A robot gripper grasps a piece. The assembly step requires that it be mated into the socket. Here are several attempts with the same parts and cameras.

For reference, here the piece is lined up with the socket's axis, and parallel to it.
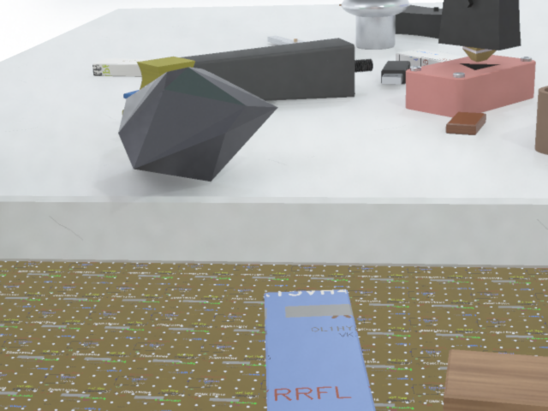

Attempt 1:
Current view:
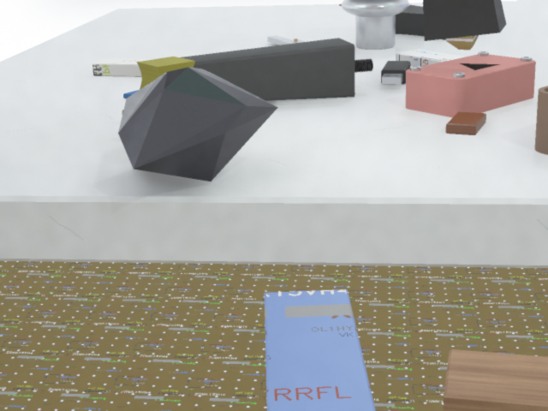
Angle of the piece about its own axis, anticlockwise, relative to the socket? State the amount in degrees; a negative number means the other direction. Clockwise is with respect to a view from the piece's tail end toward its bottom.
25.8
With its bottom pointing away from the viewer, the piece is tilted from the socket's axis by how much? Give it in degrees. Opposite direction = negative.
3.6
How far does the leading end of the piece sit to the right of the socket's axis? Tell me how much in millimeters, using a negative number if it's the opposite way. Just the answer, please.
-6.3
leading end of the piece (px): (467, 48)

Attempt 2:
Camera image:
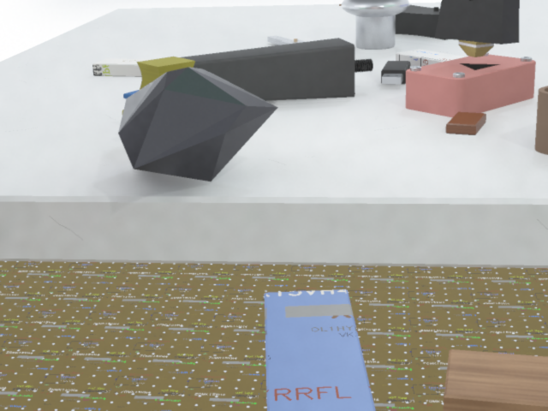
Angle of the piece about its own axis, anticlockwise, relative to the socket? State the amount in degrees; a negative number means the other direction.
6.6
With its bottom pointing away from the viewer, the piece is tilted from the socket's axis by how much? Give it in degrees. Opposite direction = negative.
-4.0
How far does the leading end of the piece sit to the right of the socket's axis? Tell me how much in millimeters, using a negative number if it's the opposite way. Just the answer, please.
-1.9
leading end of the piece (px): (475, 56)

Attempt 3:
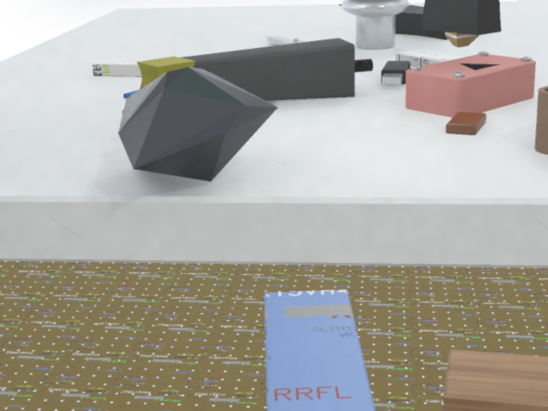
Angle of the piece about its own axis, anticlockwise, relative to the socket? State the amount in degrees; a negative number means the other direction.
-2.6
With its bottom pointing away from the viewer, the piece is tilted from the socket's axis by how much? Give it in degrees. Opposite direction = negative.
-0.9
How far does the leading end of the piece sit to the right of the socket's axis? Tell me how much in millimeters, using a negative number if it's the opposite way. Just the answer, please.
-10.6
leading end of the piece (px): (459, 46)

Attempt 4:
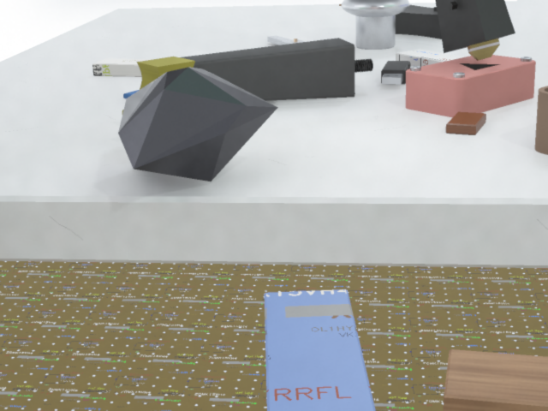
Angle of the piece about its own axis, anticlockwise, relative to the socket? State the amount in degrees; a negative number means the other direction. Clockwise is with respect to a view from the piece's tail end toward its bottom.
-16.4
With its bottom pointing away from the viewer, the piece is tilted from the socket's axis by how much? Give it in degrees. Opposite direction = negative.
-10.2
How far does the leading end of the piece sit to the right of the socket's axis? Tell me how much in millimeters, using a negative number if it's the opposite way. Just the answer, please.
2.1
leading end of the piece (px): (482, 59)

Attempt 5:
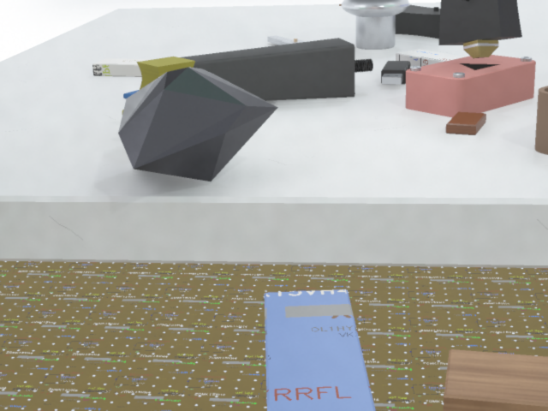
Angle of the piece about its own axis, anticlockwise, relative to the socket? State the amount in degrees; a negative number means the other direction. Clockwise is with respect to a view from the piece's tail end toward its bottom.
1.7
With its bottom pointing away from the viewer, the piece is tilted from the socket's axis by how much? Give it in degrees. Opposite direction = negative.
-13.1
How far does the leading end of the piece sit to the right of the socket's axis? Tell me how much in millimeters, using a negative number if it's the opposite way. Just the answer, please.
1.1
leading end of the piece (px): (480, 57)

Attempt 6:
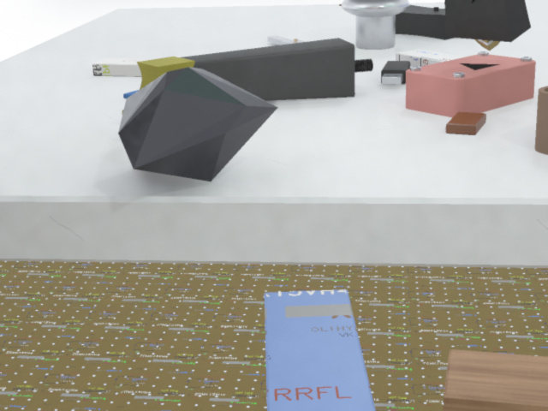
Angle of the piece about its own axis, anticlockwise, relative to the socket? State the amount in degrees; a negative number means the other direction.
3.4
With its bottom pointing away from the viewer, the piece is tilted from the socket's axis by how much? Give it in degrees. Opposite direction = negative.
12.6
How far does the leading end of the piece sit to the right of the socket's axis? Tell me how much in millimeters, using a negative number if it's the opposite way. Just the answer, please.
6.1
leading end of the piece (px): (490, 47)
